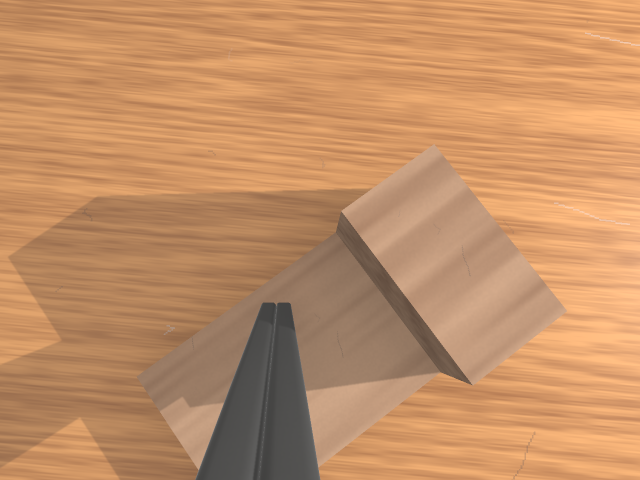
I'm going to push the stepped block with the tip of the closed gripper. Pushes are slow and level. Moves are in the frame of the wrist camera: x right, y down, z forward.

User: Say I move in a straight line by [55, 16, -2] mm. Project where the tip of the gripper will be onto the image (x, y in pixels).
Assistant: [477, 373]

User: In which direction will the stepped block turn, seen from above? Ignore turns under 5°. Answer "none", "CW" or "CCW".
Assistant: CCW

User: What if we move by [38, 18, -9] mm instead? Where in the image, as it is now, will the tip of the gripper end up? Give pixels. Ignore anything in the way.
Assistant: [419, 389]
